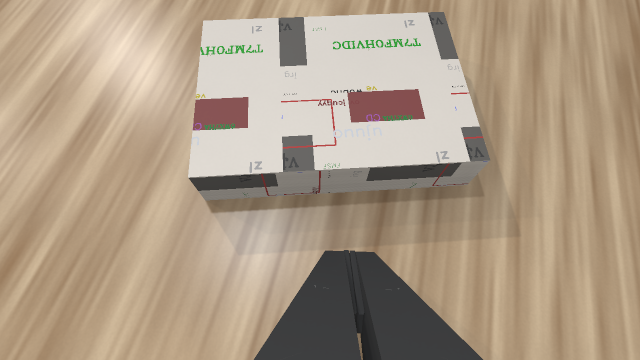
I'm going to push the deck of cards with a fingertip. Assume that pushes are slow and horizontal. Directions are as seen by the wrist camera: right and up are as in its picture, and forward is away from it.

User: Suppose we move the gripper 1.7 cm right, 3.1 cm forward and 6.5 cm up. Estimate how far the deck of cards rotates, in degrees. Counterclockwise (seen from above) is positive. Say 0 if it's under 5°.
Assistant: 32

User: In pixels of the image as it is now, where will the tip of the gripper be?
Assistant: (384, 79)

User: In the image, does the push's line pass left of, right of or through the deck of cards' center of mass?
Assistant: Right of it
